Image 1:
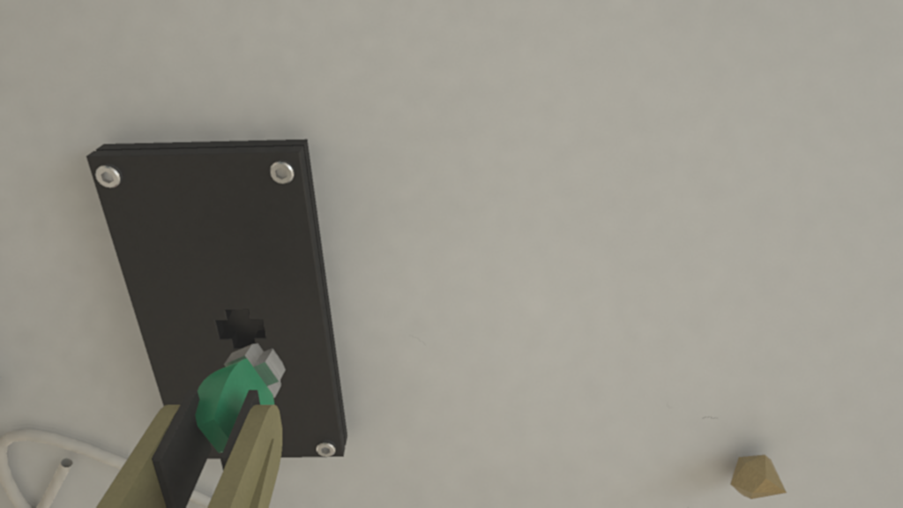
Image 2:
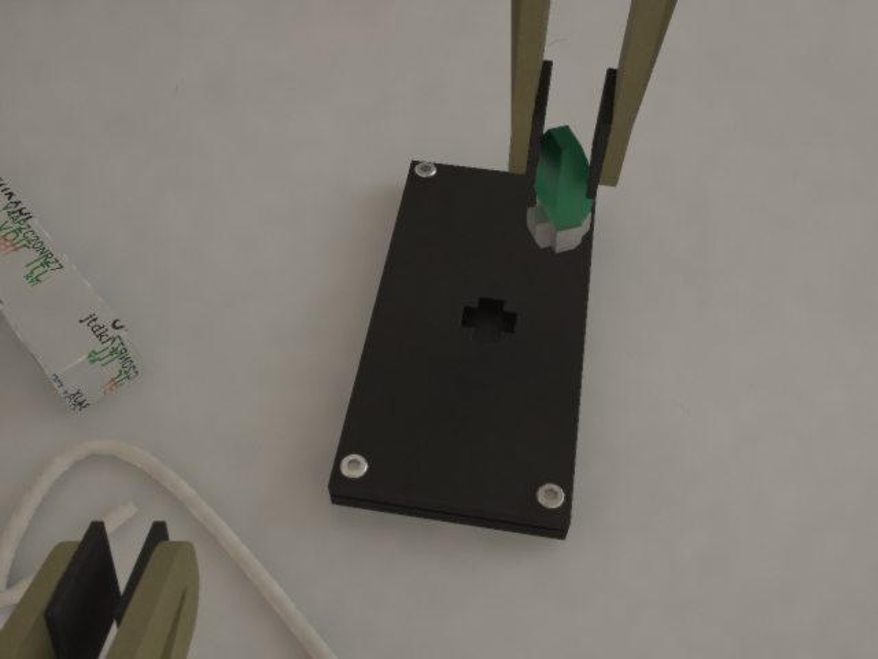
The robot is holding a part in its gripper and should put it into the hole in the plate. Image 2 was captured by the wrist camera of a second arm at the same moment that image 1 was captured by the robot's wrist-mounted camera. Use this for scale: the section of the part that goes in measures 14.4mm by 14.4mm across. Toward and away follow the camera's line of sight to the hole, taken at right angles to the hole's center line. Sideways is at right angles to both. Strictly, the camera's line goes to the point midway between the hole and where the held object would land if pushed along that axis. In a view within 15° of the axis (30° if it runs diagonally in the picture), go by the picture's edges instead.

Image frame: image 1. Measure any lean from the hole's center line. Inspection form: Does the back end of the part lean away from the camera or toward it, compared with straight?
The back end leans 2° toward the camera.

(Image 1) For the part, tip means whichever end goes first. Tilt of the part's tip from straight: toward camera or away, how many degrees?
Away, 2°

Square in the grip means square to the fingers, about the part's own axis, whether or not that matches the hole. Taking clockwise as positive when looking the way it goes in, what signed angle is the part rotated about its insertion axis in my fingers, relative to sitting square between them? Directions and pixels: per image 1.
-27°

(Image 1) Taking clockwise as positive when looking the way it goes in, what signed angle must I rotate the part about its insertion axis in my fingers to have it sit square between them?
27°

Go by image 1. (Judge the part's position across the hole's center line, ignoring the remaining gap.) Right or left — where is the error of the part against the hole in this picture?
Right

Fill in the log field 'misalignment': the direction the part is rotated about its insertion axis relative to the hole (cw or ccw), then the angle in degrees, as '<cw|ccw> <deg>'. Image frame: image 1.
ccw 25

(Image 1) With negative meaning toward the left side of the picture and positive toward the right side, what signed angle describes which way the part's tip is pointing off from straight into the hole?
+6°

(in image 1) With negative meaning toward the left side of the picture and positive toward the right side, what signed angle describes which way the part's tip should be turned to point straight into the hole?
-6°

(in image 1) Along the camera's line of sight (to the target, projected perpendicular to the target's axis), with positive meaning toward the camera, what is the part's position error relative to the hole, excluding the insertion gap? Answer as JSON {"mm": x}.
{"mm": 14.5}

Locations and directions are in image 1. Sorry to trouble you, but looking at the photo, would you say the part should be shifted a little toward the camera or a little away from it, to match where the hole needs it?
away

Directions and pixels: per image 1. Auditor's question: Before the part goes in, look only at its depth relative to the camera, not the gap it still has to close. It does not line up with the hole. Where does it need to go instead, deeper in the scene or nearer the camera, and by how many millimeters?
Deeper in the scene, 14.5 mm
